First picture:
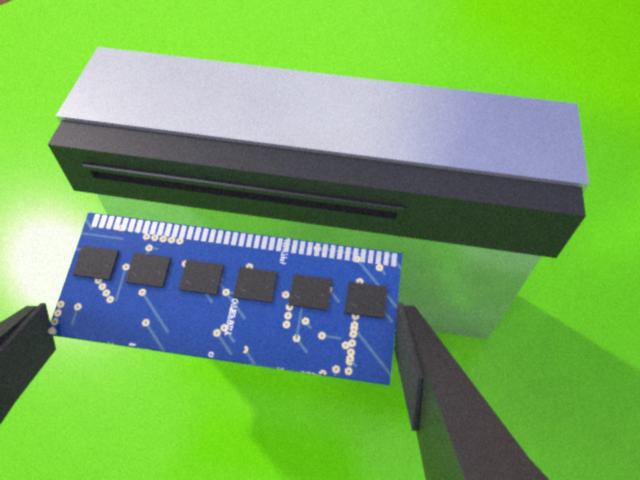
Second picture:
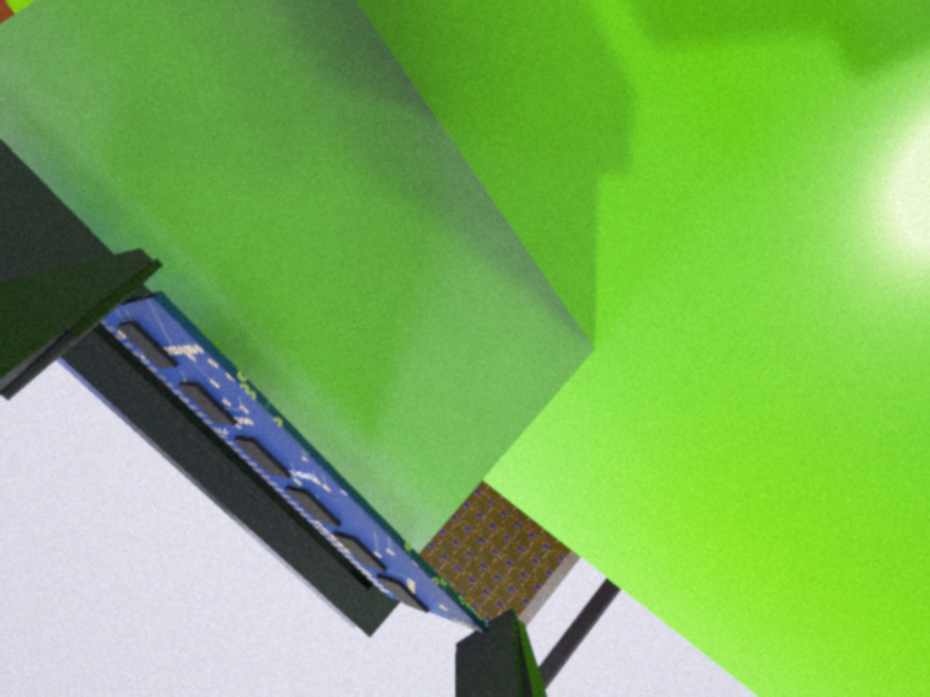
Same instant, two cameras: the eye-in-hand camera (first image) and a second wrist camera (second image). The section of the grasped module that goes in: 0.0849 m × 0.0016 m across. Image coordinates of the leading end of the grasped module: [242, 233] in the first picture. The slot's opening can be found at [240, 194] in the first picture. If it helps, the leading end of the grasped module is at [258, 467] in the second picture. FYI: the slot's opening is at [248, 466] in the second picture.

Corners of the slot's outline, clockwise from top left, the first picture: [91, 170], [395, 212], [393, 219], [95, 178]
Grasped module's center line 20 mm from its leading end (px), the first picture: [226, 305]
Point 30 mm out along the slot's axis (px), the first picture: [211, 288]
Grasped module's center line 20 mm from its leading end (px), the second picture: [306, 477]
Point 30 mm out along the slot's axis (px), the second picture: [297, 507]
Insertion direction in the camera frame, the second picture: [-0.52, -0.12, 0.85]
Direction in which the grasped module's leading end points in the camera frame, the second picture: [-0.63, 0.03, 0.78]
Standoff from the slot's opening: 12 mm
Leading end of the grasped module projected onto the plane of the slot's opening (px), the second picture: [240, 453]
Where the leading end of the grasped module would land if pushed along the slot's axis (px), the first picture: [252, 198]

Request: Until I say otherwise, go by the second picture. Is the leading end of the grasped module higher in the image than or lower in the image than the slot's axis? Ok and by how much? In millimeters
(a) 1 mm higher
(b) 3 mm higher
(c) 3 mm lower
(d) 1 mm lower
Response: b

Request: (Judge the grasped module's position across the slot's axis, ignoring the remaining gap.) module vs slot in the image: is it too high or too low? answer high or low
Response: high

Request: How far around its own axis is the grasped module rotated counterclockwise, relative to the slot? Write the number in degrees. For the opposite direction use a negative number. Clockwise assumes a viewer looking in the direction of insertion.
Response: 0.0

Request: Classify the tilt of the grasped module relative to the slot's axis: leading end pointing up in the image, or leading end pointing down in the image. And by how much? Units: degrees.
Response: 7.7° down

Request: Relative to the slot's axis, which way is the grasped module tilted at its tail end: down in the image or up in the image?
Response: Up

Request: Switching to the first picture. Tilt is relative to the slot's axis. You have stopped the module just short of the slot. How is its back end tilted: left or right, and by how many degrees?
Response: Right, 3.6°

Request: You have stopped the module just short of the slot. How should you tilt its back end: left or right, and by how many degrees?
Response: Left, 3.6°
